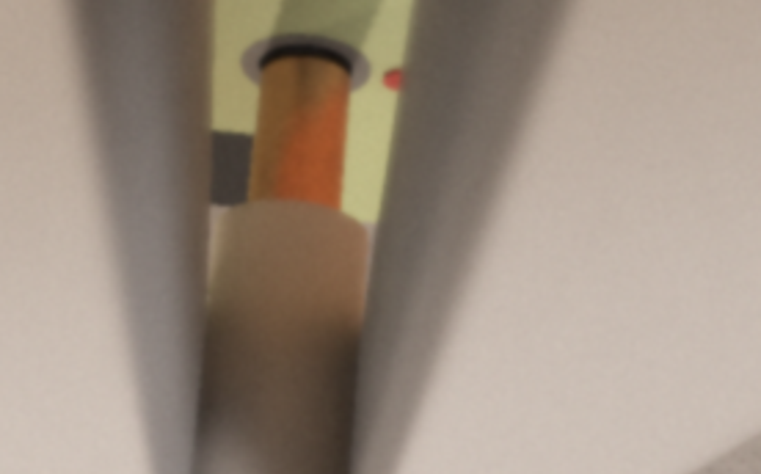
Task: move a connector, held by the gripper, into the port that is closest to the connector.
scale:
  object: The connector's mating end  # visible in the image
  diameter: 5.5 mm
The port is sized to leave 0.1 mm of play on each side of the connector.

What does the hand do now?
It's lined up and straight, so slide it straight in.
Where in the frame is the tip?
(306, 68)
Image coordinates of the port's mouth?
(305, 67)
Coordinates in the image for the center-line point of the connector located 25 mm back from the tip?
(271, 460)
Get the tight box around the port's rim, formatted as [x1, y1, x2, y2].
[258, 42, 353, 90]
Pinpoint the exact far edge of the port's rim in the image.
(303, 90)
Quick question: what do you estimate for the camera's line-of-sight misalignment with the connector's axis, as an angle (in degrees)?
61°
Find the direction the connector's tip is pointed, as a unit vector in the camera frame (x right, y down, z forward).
[0.10, -0.92, 0.39]
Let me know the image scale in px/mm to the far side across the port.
8.2
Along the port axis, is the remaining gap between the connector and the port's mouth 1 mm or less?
yes
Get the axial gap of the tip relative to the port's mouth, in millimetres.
0.2 mm
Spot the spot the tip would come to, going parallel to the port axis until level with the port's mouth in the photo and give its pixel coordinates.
(307, 66)
